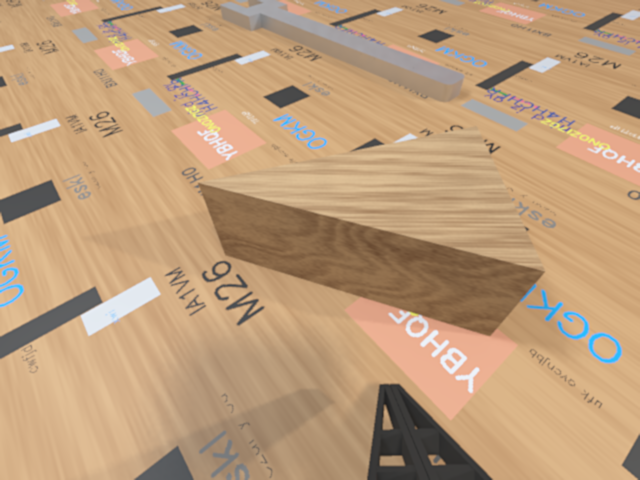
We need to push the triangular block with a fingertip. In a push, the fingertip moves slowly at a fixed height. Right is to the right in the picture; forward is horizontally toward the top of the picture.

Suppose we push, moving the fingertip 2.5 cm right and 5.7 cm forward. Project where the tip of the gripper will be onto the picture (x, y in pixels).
(434, 239)

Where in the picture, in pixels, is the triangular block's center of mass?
(391, 225)

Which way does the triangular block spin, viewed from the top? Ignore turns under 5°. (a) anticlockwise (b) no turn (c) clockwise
a

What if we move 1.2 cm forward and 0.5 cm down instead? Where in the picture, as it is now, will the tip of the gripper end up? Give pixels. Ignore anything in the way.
(382, 358)

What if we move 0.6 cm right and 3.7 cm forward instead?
(391, 282)

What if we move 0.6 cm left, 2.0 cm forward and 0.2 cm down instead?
(363, 331)
